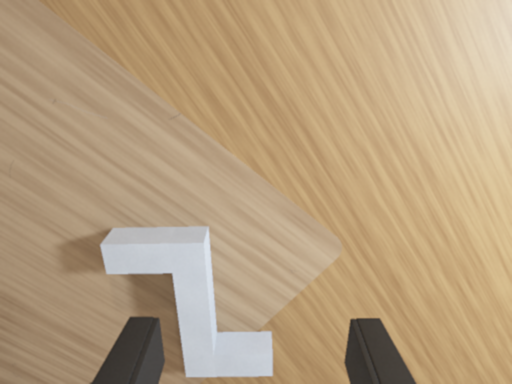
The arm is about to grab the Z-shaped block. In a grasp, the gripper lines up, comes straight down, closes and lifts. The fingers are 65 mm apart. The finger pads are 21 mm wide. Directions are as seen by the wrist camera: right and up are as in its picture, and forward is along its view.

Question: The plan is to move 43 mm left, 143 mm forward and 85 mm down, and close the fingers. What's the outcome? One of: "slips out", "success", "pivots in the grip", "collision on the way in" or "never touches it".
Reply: collision on the way in
